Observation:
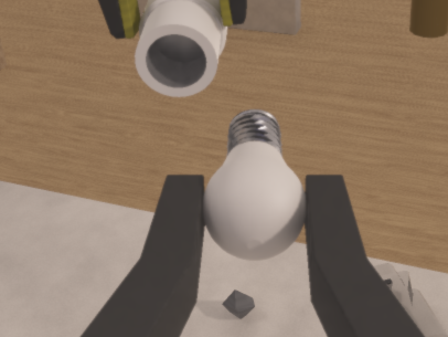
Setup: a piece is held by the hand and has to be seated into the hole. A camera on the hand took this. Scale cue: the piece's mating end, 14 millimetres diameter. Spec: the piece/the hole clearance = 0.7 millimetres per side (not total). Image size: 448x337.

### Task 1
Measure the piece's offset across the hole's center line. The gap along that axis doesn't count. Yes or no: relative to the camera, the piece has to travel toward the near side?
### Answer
Yes
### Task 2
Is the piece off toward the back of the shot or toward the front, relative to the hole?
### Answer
Toward the back
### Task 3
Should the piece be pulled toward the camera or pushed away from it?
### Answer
pulled
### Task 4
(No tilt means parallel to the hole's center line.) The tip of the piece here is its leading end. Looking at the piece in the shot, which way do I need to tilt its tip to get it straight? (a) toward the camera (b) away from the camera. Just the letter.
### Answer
b
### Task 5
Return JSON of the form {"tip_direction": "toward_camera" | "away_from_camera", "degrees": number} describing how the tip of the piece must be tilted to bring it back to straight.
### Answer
{"tip_direction": "away_from_camera", "degrees": 3}
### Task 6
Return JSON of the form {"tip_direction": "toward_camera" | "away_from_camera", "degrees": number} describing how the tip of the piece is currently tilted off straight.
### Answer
{"tip_direction": "toward_camera", "degrees": 3}
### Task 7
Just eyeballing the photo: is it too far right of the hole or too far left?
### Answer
It's too far right.
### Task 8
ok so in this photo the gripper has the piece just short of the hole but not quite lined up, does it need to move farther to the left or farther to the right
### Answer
farther to the left
